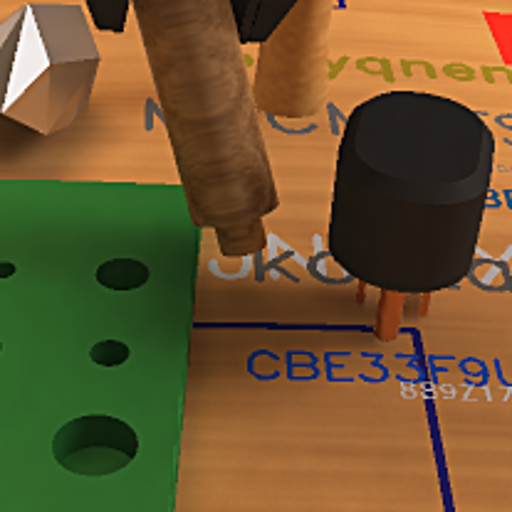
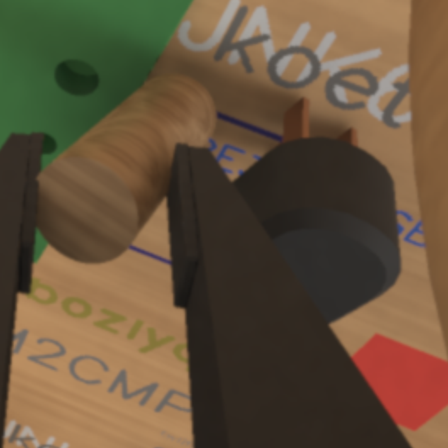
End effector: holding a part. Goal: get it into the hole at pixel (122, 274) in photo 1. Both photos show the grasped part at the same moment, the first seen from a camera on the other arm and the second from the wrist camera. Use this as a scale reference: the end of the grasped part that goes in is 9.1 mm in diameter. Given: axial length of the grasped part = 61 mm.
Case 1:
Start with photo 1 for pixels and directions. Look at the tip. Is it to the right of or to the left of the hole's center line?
Right
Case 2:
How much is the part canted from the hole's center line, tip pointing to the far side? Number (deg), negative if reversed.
-18
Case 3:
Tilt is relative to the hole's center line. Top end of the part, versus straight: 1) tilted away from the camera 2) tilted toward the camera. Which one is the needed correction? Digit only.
2
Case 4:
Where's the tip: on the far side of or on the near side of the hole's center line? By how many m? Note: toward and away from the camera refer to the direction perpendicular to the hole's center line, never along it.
0.0061 m to the far side
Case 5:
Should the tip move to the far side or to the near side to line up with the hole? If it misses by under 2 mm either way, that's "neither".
Near side
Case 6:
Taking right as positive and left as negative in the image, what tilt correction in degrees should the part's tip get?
-15°
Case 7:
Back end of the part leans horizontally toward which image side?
Left
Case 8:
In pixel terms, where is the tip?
x=244, y=248
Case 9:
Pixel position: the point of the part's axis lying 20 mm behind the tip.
x=220, y=151
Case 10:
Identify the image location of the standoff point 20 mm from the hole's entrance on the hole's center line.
x=121, y=187
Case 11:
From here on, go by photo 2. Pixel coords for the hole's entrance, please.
x=76, y=77
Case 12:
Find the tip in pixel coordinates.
x=183, y=103
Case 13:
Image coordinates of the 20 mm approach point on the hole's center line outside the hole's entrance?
x=54, y=137
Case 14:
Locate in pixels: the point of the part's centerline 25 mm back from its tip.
x=150, y=139
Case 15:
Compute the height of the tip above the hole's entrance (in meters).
0.0021
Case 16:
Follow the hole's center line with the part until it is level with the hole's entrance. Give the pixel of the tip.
x=185, y=97
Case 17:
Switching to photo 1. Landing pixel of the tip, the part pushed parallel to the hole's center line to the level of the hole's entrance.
x=243, y=257
